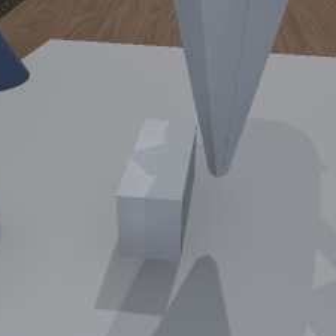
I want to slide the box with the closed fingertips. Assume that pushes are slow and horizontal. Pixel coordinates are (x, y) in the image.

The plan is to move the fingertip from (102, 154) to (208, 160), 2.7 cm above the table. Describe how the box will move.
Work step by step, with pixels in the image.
In the image, it goes mostly right.
The center of mass is at (161, 184). Projected to the push's height, it's at (161, 169).
The push's line passes above the center of mass.
Pushing right, above the center of mass, turns it clockwise.
Answer: It slides, and turns clockwise by about 50° (seen from above).
